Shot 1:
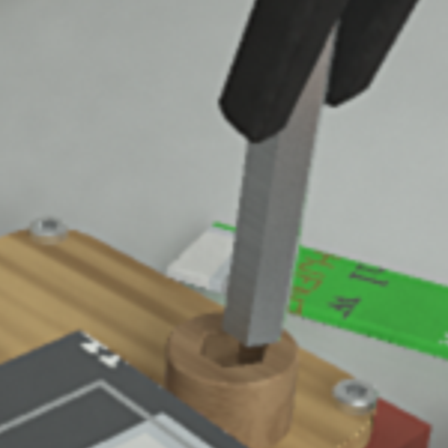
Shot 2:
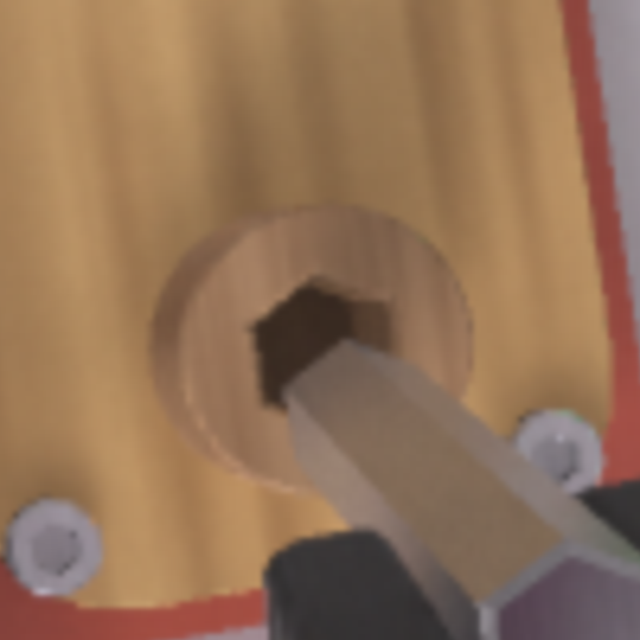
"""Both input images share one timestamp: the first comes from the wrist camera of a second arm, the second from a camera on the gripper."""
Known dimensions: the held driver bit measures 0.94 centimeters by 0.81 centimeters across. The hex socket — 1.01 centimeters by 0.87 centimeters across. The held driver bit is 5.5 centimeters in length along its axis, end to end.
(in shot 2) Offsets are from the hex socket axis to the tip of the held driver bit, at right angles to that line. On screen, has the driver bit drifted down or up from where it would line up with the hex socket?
Down
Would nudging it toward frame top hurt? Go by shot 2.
No
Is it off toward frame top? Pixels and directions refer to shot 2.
No
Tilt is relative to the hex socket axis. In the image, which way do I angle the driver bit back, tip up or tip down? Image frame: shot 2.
Tip down
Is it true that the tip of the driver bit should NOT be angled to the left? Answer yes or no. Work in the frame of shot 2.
no
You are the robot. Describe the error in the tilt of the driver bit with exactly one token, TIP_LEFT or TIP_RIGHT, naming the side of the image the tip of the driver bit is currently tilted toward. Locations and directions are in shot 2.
TIP_RIGHT
